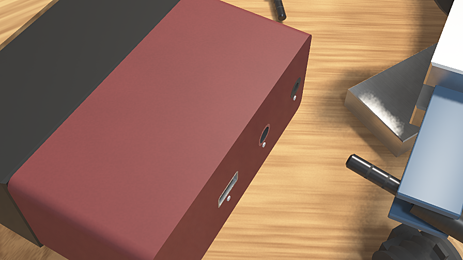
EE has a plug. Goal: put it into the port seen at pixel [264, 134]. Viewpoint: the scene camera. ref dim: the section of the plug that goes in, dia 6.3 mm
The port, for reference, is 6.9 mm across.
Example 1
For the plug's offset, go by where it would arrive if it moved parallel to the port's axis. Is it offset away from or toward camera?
Away
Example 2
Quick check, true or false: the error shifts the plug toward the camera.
False
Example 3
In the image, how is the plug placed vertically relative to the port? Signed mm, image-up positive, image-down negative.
+4.6 mm
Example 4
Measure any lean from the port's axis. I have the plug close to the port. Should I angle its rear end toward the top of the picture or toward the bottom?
Top
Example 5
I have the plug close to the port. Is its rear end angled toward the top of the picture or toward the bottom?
Bottom
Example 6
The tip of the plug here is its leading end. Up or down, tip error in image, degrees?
Up 6°
